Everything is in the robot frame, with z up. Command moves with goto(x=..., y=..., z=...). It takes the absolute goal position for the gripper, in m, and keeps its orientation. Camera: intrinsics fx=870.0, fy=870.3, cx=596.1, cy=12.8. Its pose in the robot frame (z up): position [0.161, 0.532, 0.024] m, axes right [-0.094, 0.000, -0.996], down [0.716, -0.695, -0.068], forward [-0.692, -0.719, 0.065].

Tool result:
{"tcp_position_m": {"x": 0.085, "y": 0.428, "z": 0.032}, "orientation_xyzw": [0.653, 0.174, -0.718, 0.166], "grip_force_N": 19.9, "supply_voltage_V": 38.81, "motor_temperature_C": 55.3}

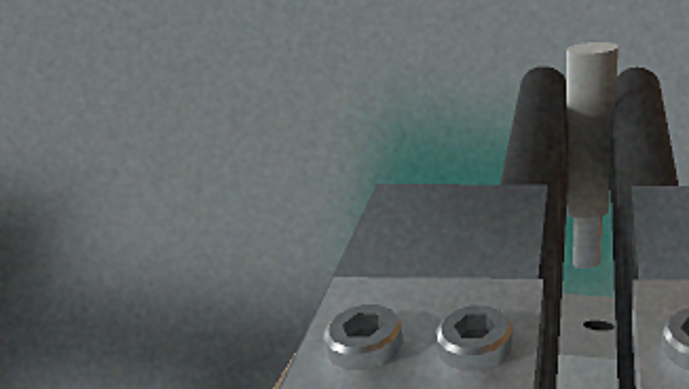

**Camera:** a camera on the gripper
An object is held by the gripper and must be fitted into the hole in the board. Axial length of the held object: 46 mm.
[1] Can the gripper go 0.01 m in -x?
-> goto(x=0.075, y=0.428, z=0.032)
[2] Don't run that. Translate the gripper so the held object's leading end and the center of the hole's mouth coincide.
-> goto(x=0.093, y=0.425, z=0.029)
